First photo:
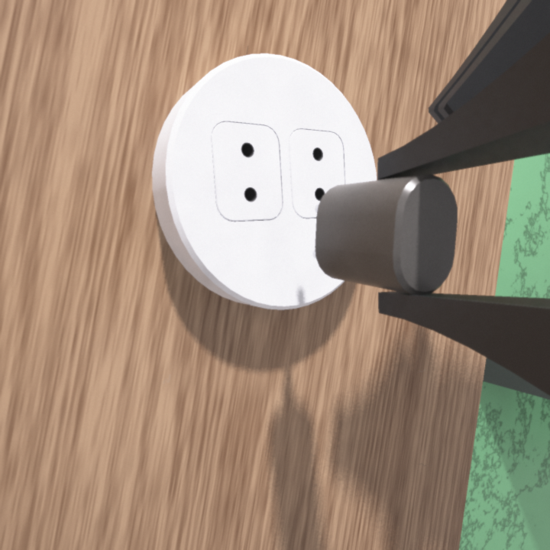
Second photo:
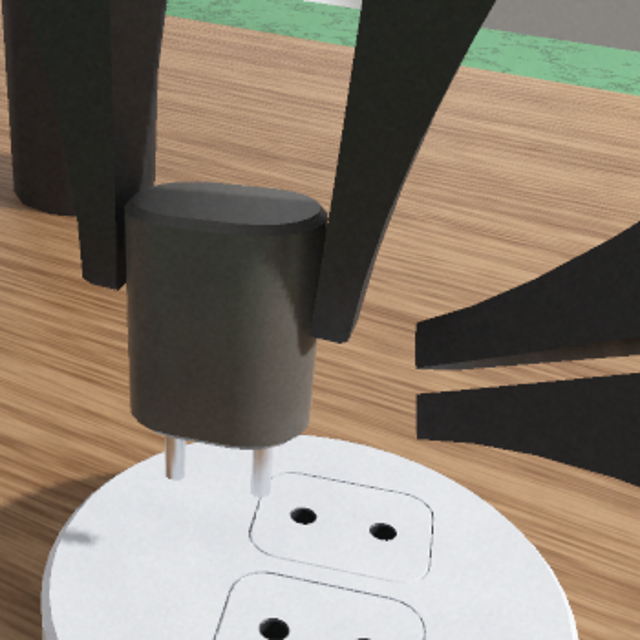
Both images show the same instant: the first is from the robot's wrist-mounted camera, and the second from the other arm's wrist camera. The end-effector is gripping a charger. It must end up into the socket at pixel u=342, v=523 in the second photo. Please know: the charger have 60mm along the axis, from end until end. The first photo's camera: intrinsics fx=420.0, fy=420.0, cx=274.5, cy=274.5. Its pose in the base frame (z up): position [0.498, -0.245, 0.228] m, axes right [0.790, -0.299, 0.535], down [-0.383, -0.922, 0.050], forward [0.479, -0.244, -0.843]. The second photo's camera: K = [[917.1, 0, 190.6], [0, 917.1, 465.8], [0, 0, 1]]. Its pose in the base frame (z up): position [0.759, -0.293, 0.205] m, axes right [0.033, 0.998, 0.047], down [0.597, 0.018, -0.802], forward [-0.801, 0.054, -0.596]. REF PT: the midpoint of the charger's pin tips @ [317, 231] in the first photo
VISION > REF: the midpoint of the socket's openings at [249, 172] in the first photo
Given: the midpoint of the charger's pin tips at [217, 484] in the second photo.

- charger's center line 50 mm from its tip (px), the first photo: [405, 235]
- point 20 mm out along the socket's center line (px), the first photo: [273, 164]
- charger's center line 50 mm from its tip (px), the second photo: [224, 256]
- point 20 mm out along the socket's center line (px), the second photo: [355, 455]
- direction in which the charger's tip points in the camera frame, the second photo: [-0.01, 0.85, 0.53]
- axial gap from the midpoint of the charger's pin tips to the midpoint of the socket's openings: 19.9 mm
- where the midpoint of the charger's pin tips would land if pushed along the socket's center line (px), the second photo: [211, 554]
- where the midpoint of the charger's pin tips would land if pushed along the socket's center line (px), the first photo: [290, 233]

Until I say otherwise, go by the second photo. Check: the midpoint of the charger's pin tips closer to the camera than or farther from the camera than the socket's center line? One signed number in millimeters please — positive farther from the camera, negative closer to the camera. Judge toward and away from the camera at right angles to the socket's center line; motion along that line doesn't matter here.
-17.5

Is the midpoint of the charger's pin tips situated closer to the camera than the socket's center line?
yes

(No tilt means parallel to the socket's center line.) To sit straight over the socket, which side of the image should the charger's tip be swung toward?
Left

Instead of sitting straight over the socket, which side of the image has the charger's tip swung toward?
Right

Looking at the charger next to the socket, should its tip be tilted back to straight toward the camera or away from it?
Its tip should be tilted back away from the camera.

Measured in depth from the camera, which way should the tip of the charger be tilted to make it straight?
Away from the camera

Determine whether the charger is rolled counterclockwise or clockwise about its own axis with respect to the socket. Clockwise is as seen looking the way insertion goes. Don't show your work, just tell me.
clockwise

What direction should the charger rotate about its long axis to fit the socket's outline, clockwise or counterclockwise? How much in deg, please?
counterclockwise, 5 degrees

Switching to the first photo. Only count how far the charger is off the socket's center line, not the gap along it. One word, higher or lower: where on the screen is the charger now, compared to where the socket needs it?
lower
